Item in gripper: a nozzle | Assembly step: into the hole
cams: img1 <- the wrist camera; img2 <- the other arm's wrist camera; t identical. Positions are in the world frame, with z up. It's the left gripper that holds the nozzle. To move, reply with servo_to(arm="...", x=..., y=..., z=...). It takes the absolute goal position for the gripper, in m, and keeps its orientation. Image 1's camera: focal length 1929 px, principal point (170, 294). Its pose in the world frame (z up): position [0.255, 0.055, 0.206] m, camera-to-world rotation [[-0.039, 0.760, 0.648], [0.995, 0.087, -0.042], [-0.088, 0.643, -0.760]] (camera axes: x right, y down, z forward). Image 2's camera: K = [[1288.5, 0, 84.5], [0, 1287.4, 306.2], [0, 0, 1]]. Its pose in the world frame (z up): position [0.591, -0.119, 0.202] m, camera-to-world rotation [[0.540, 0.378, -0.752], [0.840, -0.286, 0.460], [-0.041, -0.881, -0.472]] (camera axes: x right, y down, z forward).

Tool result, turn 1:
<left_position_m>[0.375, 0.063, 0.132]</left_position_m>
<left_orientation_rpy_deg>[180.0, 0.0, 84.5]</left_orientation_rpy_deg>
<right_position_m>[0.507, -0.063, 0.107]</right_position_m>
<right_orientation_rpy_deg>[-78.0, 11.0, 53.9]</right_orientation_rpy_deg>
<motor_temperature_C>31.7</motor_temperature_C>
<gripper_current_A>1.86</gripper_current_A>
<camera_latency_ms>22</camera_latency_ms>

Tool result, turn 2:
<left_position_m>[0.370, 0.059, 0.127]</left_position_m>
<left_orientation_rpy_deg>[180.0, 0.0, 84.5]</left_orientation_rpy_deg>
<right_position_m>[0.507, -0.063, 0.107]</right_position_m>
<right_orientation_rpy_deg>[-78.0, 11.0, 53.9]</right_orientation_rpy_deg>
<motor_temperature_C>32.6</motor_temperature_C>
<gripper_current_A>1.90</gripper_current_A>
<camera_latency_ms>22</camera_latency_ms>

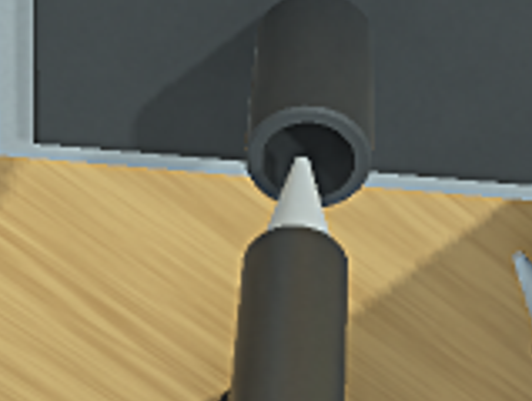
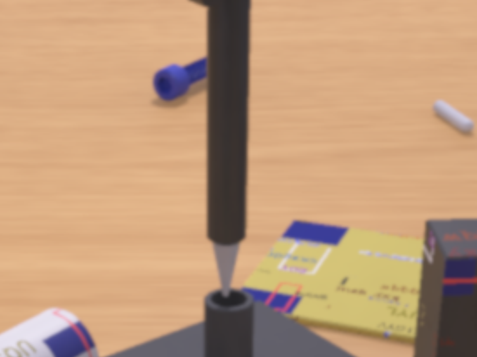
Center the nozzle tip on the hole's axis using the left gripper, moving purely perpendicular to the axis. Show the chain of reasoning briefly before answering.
Now at [0.370, 0.059, 0.127]
Move by [0.001, 0.001, 0.000]
x: 0.370 + 0.001 = 0.371
y: 0.059 + 0.001 = 0.060
z: 0.127 + 0.000 = 0.127
Answer: servo_to(arm="left", x=0.371, y=0.060, z=0.127)
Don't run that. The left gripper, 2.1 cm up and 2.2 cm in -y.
servo_to(arm="left", x=0.370, y=0.037, z=0.148)
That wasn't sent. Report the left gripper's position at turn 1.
[0.375, 0.063, 0.132]
